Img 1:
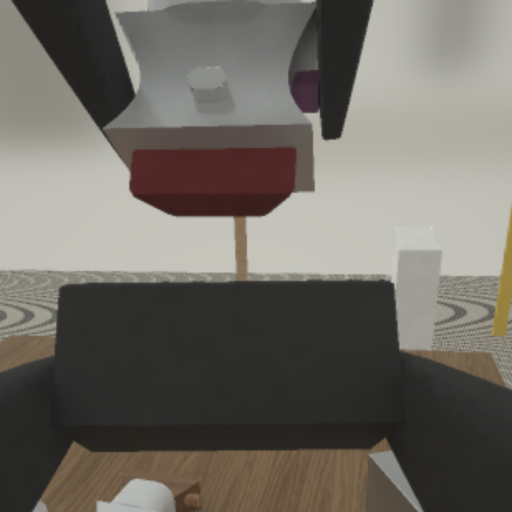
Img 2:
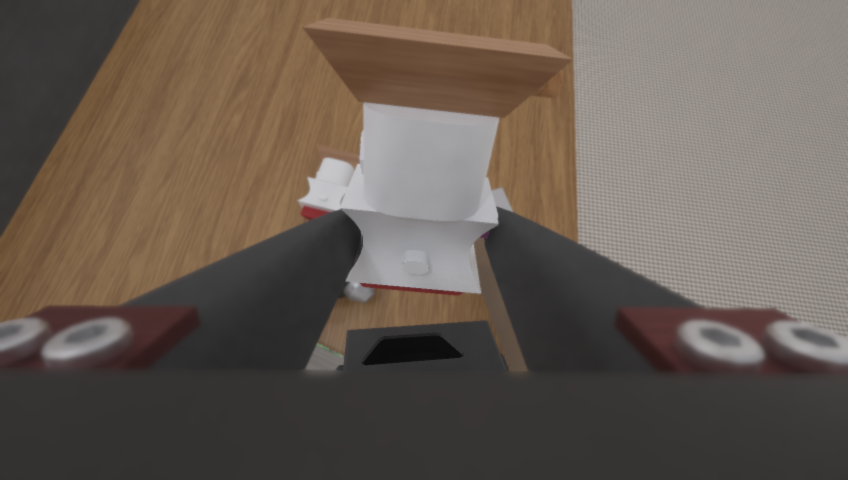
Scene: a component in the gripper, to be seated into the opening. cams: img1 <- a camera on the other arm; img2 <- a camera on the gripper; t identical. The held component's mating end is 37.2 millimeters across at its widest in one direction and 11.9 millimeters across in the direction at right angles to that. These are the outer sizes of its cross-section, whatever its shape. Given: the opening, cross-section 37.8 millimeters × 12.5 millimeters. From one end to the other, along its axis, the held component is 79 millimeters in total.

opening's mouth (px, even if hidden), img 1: [209, 310]
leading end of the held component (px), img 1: [213, 205]
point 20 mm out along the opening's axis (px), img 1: [209, 223]
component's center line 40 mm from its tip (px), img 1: [225, 45]
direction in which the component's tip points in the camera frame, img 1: [-0.06, 0.99, -0.13]
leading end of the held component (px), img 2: [412, 280]
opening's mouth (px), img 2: [412, 347]
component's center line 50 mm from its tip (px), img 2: [426, 152]
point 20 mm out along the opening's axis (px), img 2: [412, 308]
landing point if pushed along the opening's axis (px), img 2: [412, 335]
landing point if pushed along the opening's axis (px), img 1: [213, 321]
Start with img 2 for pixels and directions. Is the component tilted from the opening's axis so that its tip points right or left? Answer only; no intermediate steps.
left
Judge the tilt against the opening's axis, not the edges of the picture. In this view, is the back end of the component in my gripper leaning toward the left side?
No
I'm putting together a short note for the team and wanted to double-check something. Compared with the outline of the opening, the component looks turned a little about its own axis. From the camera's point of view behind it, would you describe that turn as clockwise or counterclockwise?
Clockwise
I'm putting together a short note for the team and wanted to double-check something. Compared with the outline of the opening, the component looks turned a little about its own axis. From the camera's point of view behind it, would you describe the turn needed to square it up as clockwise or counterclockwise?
Counterclockwise
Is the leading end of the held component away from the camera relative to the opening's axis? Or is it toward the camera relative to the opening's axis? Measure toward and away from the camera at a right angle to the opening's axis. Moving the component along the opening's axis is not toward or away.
away
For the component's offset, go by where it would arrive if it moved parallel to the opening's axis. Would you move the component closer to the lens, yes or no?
Yes
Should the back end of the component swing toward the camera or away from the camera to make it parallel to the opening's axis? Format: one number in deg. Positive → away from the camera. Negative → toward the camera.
6
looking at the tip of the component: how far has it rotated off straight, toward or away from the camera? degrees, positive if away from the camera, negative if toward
+6°
